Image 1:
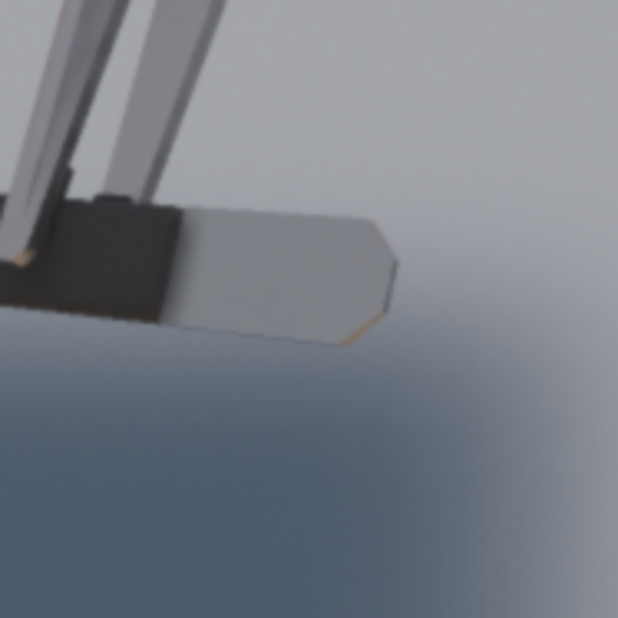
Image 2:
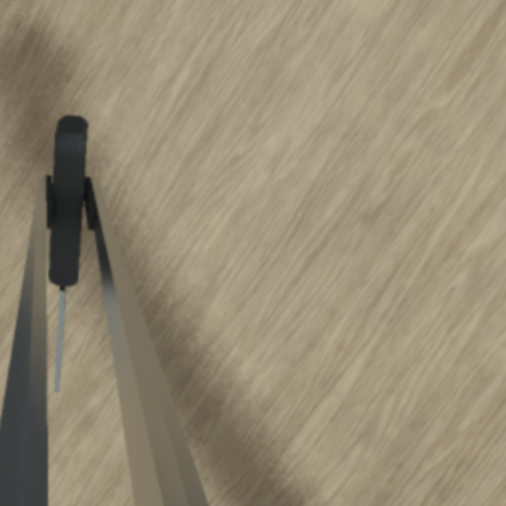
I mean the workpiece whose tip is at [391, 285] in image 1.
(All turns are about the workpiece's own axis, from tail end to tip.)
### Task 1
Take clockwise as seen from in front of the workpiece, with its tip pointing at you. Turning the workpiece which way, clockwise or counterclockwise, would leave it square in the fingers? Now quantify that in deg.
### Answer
clockwise, 7°
